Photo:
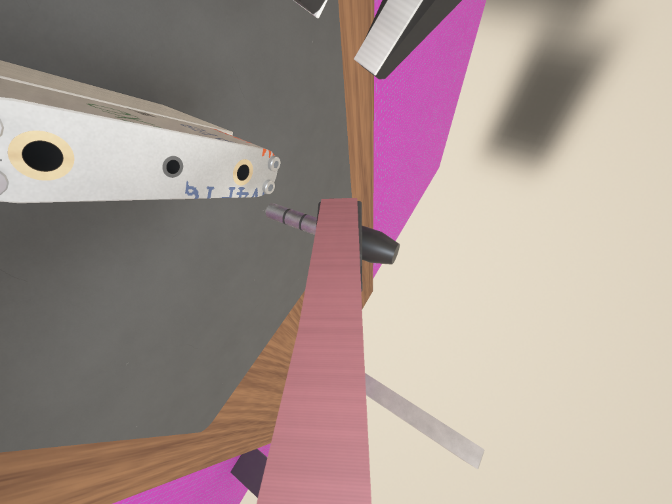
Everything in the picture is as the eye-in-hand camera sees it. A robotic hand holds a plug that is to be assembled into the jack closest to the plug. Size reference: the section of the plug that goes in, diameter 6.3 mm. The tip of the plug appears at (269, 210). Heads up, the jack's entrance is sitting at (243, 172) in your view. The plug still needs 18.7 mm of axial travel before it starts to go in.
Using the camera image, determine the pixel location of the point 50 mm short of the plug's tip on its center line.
(386, 251)

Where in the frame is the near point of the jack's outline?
(237, 169)

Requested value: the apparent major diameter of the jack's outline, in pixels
17 px

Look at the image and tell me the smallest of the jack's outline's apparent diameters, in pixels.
12 px

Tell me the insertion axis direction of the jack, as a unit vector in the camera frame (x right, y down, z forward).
[-0.84, -0.42, 0.33]

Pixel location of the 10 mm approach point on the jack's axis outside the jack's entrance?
(261, 180)

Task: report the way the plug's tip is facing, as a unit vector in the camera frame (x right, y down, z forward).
[-0.88, -0.33, 0.35]

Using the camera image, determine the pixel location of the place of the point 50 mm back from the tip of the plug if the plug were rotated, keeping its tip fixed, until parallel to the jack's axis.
(381, 264)

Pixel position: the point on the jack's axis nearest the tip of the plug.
(277, 188)

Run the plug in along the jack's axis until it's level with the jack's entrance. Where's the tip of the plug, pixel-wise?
(235, 193)

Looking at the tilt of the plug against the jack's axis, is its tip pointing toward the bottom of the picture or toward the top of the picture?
Down

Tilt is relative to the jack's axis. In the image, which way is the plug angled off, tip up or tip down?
Tip down

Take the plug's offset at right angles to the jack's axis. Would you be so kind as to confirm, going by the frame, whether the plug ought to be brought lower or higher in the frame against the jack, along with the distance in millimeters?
Higher, 9.4 mm
